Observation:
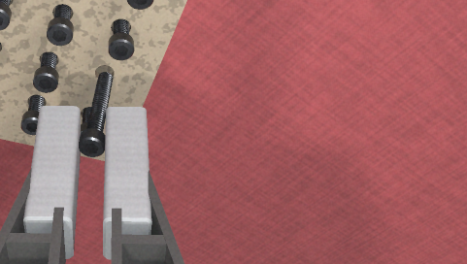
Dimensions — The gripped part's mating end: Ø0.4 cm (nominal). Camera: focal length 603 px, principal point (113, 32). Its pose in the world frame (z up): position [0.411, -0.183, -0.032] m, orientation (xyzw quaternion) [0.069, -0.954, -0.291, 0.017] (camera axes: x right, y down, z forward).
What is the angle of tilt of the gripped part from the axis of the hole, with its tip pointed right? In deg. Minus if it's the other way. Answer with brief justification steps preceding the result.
Tip at (105, 77)
20 mm back along its center line: (94, 130)
If it were straight, that would be at (104, 130)
The difference has a component of 9.3 px left
At about 4.3 px/mm, that's 9.3 / 4.3 = 2.2 mm
Its back end leans asin(2.2 / 20) = 6° that way, so its tip points right
Answer: +6

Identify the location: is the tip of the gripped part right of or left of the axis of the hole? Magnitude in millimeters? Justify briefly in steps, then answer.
Tip at (105, 77), hole at (104, 72)
Gap along the axis ≈ 1.8 mm
Pushed straight in, it lands at (105, 73)
Its miss has a component of 1.2 px right
Scale that way ≈ 3.81 px/mm
Offset = 1.2 / 3.81 = 0.3 mm
Answer: 0.3 mm right

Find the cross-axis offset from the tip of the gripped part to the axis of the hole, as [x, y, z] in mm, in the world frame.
[0.3, -0.1, 0.0]

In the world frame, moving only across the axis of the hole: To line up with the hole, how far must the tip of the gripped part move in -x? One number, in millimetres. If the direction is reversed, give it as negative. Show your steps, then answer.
Move right ≈ -0.3 mm, along [-0.99, -0.11, 0.00]
Move away from the camera ≈ -0.1 mm, along [-0.11, 0.99, 0.00]
x: -0.3 × -0.99 + -0.1 × -0.11 = 0.3 mm
Answer: -0.3

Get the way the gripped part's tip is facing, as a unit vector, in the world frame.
[-0.11, -0.02, -0.99]

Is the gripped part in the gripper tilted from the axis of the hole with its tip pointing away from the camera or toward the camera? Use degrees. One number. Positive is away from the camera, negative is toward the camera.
0

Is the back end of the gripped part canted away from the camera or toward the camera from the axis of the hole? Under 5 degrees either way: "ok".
ok

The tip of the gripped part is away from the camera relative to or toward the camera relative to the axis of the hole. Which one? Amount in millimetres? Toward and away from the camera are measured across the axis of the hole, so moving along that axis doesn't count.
0.1 mm away

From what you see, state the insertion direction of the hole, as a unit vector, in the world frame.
[0.00, 0.00, -1.00]

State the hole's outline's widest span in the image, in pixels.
19

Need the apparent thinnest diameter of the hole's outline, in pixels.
15

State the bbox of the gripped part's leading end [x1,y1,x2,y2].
[98, 71, 113, 83]

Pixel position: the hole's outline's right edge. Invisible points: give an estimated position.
(114, 73)

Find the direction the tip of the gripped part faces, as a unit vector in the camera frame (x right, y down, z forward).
[0.12, -0.56, 0.82]
